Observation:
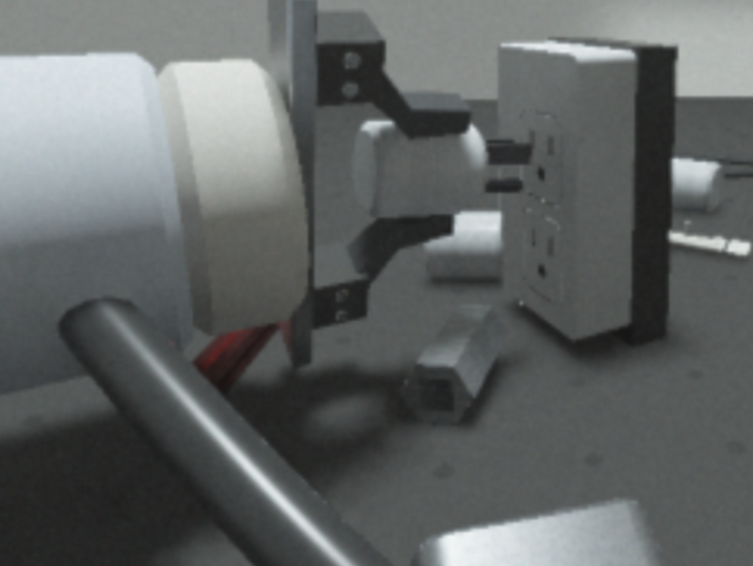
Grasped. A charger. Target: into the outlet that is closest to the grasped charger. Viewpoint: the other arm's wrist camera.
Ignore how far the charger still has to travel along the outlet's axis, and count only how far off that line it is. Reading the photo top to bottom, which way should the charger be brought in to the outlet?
Toward the top
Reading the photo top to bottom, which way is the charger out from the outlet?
Toward the bottom
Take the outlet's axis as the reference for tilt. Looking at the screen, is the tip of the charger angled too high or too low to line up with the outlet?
Too low
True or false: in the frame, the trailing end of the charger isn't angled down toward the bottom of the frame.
True
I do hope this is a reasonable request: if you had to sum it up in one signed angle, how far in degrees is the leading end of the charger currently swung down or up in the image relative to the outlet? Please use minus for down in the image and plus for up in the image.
-6°
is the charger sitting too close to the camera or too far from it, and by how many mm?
too close to the camera, 6 mm
